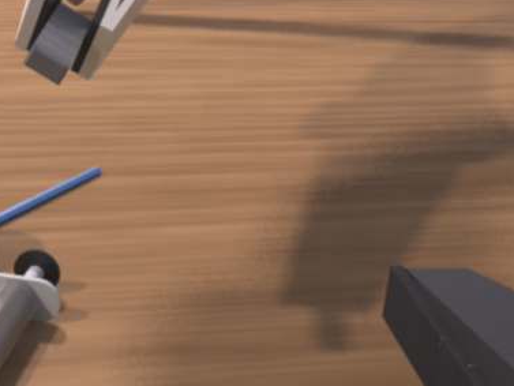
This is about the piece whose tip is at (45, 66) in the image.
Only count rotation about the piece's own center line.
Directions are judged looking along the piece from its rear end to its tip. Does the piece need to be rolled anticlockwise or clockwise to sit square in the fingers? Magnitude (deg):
Clockwise, 7°
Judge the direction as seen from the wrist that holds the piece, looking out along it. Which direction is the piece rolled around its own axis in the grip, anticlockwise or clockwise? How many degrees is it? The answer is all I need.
Anticlockwise, 7°
